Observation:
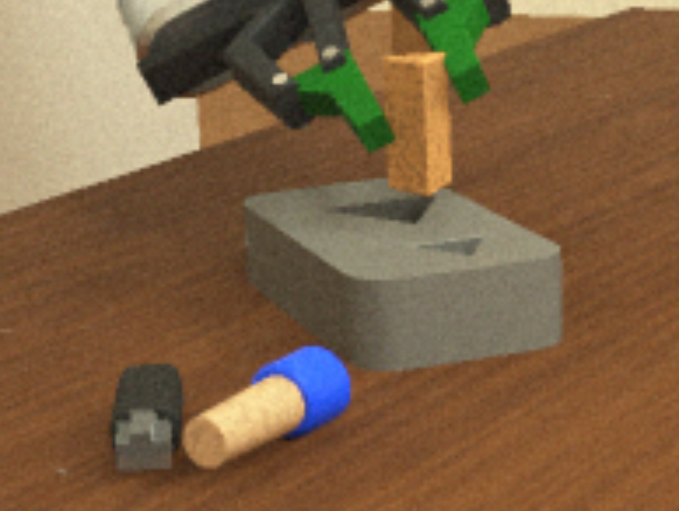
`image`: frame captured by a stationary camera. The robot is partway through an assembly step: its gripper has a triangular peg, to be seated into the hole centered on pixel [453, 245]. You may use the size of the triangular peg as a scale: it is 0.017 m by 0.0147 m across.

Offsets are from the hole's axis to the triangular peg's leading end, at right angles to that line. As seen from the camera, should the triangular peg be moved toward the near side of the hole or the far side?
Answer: near
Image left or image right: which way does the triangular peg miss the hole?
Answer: Image left
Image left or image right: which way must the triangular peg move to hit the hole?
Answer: Image right
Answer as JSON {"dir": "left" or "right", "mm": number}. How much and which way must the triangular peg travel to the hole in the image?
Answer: {"dir": "right", "mm": 7.4}
